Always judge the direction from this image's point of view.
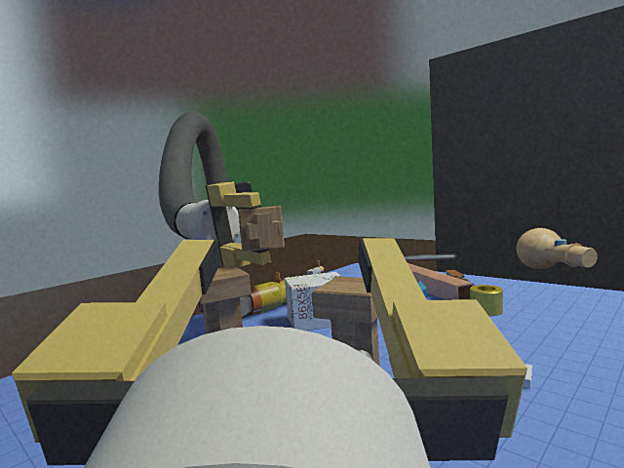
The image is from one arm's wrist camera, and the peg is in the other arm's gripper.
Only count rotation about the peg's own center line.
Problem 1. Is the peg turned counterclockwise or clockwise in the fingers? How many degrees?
6° clockwise

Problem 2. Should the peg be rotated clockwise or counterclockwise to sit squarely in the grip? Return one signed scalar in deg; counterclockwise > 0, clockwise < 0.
6
